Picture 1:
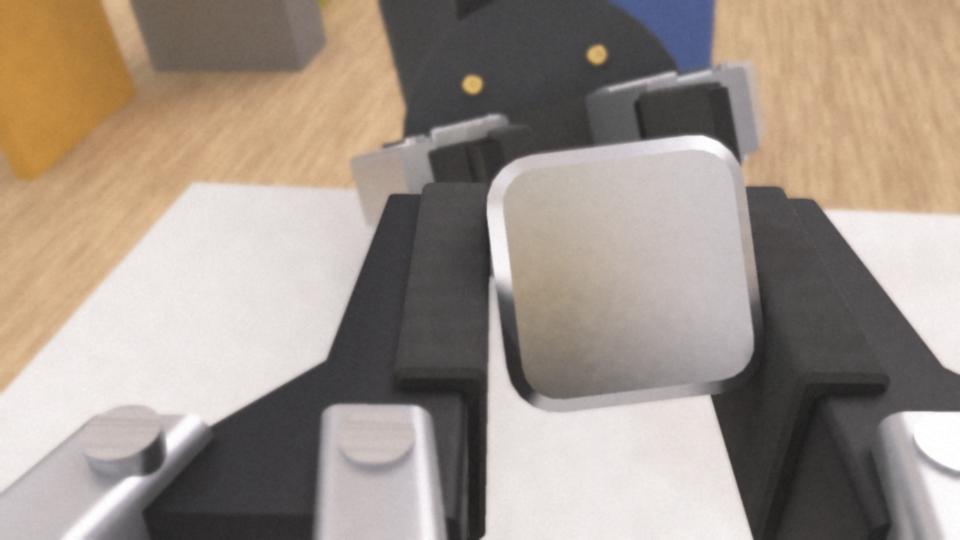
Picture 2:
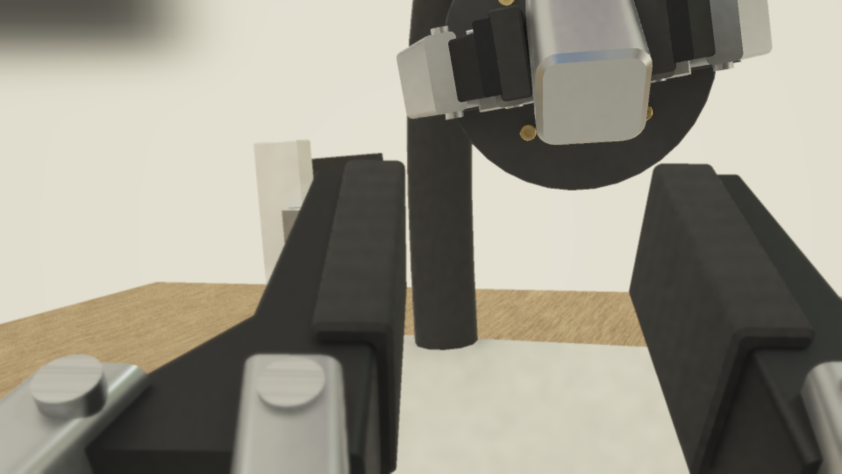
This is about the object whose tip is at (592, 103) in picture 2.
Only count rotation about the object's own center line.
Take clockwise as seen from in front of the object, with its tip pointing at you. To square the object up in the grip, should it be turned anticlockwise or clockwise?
Anticlockwise
